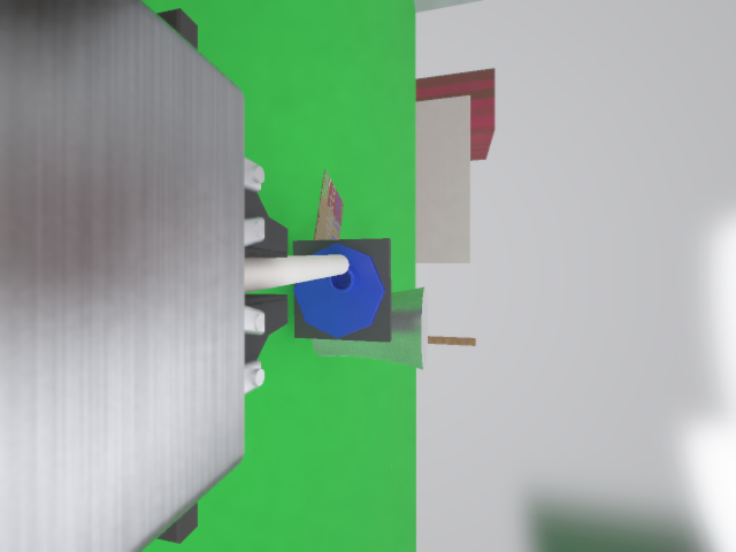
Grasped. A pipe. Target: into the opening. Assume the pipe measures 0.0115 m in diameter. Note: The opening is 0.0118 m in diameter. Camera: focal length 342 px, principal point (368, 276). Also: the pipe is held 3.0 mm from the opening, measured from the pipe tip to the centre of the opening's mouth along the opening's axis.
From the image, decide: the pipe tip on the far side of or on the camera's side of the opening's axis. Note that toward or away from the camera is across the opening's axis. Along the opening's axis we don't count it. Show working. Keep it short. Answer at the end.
Leading end at (339, 264), opening at (340, 279)
Gap along the axis ≈ 3.0 mm
Pushed straight in, it lands at (341, 264)
Its miss has a component of 2.2 px towards the camera
Scale that way ≈ 1.6 px/mm
Offset = 2.2 / 1.6 = 1.4 mm
Answer: camera's side

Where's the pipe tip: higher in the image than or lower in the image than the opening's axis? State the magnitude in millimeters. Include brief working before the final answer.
Leading end at (339, 264), opening at (340, 279)
Gap along the axis ≈ 3.0 mm
Pushed straight in, it lands at (341, 264)
Its miss has a component of 14.8 px up in the image
Scale that way ≈ 1.68 px/mm
Offset = 14.8 / 1.68 = 8.8 mm
Answer: higher, 8.8 mm

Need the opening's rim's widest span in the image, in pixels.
20 px

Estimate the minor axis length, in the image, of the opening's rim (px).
19 px

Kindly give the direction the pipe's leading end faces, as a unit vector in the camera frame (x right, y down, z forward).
[0.25, -0.07, 0.97]

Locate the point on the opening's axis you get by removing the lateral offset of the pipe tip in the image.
(338, 279)
